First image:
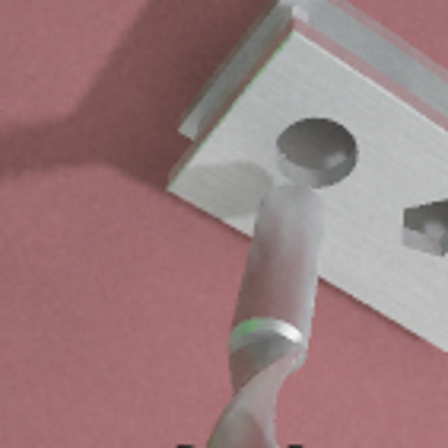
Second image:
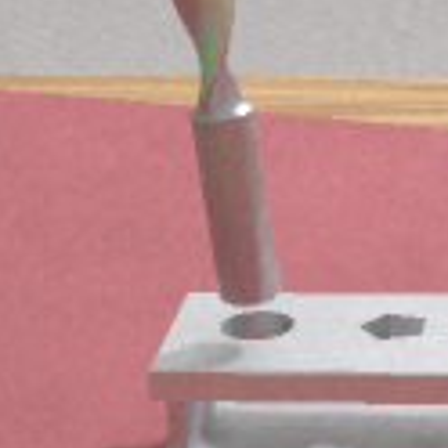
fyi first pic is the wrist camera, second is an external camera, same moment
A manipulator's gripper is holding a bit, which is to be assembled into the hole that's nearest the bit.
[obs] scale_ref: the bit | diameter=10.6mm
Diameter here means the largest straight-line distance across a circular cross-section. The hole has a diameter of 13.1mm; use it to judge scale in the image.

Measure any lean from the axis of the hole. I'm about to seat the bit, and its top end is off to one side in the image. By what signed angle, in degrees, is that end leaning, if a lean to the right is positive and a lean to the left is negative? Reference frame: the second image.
-5°

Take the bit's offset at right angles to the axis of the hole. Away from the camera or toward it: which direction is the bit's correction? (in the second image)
Away from the camera.

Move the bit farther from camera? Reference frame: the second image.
Yes

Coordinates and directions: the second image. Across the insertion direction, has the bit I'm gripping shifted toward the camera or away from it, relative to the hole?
It has shifted toward the camera.
